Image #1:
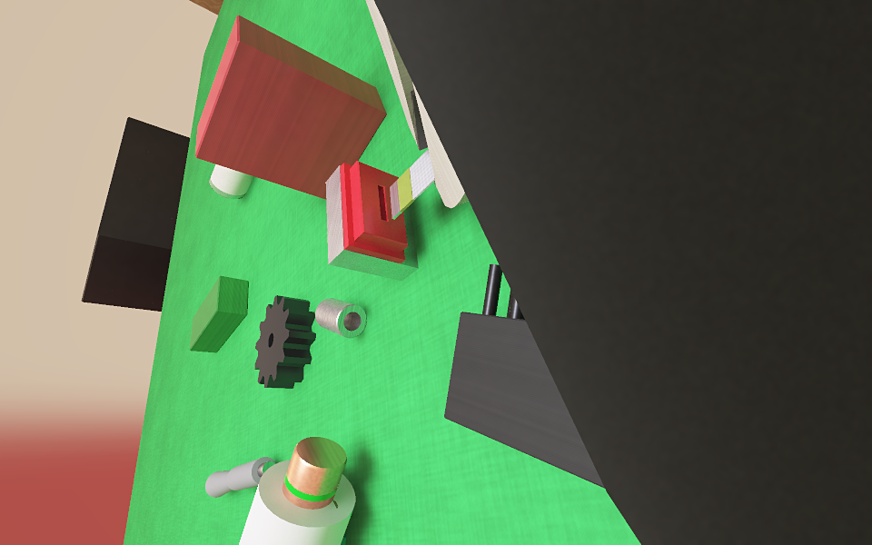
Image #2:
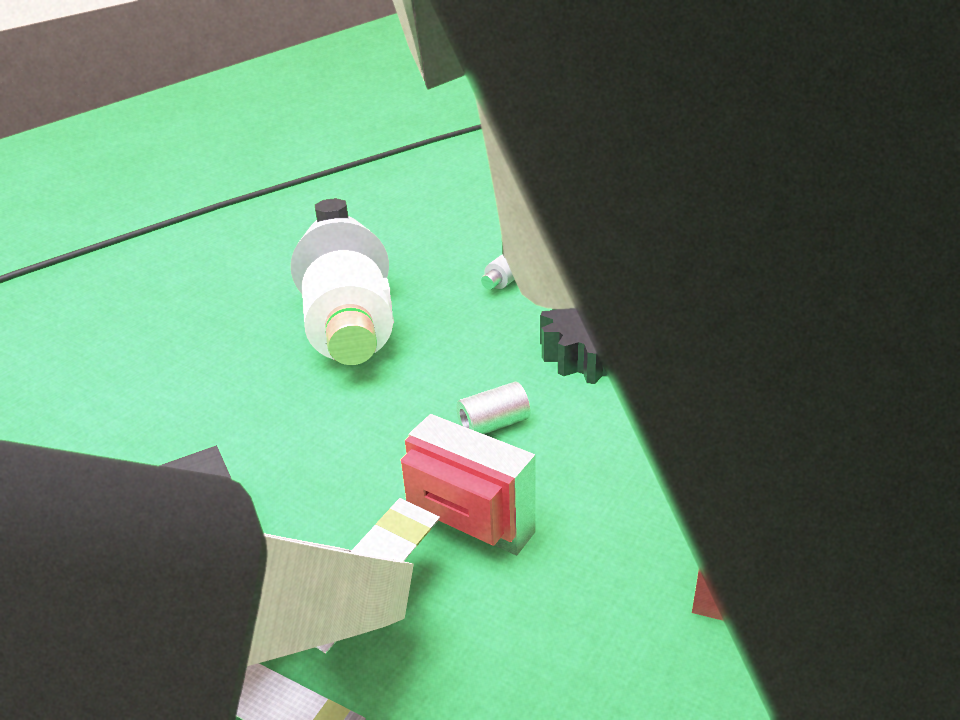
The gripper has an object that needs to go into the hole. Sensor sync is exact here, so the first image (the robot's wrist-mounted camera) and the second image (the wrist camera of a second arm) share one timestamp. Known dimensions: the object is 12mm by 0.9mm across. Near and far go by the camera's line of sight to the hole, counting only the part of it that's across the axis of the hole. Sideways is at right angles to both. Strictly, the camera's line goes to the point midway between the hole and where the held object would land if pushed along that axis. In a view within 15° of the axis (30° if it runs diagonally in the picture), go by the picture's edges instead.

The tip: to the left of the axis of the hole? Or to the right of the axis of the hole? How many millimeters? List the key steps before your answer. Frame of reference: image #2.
Tip at [419, 508], hole at [445, 503]
Gap along the axis ≈ 5.4 mm
Pushed straight in, it lands at [432, 495]
Its miss has a component of 15.4 px to the left
Scale that way ≈ 3.99 px/mm
Offset = 15.4 / 3.99 = 3.9 mm
Answer: left, 3.9 mm

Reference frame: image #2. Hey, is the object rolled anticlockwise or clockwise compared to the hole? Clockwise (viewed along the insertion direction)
clockwise

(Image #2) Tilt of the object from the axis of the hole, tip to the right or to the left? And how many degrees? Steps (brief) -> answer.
Tip at [419, 508]
10 mm back along its center line: [395, 535]
If it were straight, that would be at [394, 534]
The difference has a component of 1.6 px to the right
At about 4.19 px/mm, that's 1.6 / 4.19 = 0.4 mm
Its tail end leans asin(0.4 / 10) = 2° that way, so its tip points to the left
Answer: left, 2°

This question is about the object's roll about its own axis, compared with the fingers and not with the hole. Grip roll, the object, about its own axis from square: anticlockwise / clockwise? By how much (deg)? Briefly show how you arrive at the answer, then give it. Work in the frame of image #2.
Across its tip, its midline runs from [399, 499] to [439, 518]
Square in the fingers, that would run from [401, 506] to [437, 510]
So it's rolled about 23° clockwise
Answer: clockwise, 23°
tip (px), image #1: [391, 203]
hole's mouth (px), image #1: [382, 202]
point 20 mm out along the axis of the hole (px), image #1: [421, 163]
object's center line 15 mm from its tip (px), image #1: [422, 172]
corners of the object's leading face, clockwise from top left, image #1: [389, 187], [391, 188], [394, 219], [392, 218]
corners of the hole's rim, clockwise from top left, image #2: [424, 490], [467, 510], [468, 515], [425, 496]
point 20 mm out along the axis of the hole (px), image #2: [396, 556]
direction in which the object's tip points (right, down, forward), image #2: [0.52, -0.52, 0.68]
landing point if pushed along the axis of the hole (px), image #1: [382, 212]

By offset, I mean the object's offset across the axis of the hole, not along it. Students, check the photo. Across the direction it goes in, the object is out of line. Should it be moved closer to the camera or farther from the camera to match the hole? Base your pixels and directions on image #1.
Farther

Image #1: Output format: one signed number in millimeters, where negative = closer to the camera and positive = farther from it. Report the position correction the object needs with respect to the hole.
3.7

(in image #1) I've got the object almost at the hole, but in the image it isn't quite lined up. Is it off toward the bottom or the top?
bottom
